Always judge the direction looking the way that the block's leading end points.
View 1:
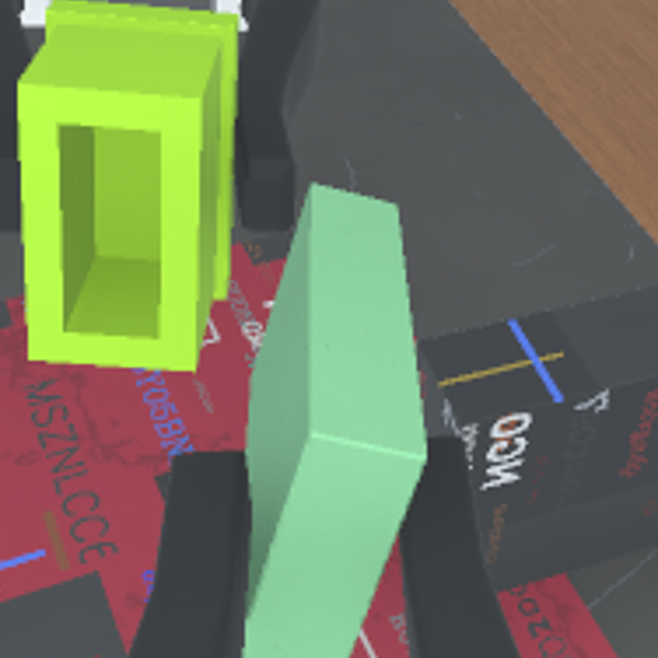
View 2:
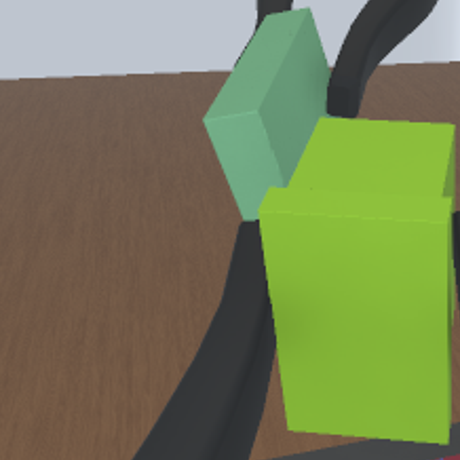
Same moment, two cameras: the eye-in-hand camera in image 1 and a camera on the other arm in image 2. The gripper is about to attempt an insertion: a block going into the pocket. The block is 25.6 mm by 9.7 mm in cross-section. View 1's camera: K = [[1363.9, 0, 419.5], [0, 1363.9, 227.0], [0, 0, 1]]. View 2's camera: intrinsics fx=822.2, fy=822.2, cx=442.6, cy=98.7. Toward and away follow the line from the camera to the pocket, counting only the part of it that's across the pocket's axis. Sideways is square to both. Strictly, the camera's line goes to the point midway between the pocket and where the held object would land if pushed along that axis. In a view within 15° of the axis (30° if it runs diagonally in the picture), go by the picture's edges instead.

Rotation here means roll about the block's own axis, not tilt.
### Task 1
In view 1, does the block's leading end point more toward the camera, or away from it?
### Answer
away

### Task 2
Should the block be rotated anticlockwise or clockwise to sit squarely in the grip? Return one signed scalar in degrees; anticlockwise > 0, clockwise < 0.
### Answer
19
